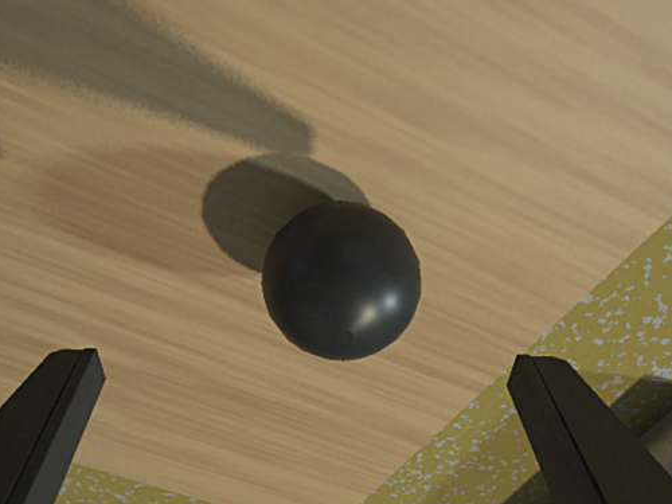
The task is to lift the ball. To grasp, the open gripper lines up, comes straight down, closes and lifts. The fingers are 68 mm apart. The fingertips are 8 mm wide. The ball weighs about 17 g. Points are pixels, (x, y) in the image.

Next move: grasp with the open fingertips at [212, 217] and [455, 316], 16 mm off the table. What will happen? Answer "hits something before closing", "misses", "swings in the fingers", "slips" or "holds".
holds
